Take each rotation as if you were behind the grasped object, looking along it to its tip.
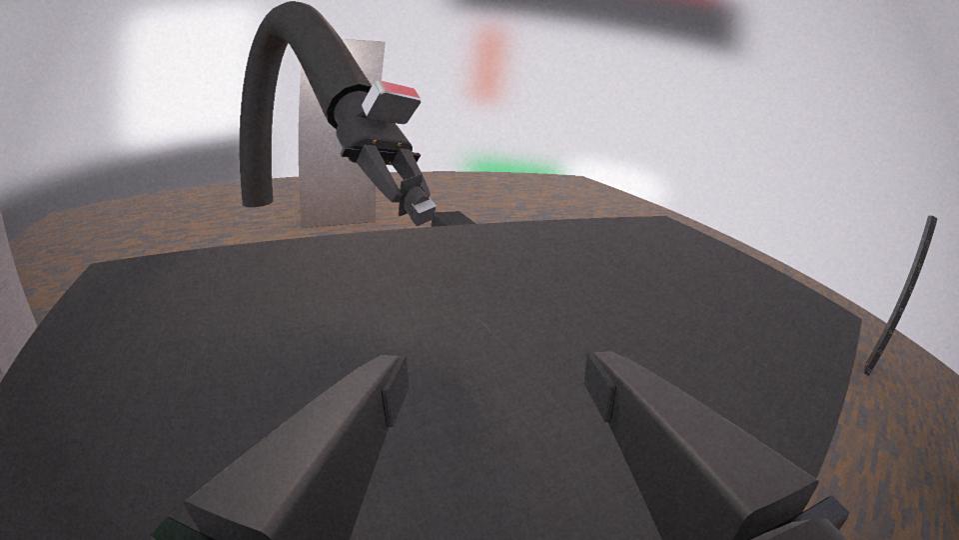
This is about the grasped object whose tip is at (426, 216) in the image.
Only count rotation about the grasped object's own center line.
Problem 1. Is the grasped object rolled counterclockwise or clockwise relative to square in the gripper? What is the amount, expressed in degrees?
clockwise, 23 deg
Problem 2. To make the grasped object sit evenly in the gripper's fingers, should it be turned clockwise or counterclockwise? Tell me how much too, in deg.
counterclockwise, 23 deg
